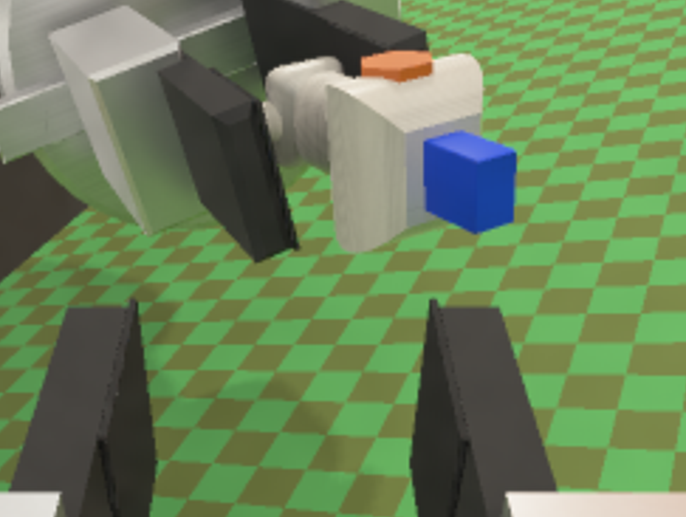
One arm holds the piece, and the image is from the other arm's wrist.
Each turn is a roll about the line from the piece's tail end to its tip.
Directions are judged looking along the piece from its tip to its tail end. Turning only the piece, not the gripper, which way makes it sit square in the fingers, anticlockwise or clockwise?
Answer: anticlockwise
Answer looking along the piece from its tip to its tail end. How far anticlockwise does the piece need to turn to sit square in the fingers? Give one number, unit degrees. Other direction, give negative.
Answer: 10
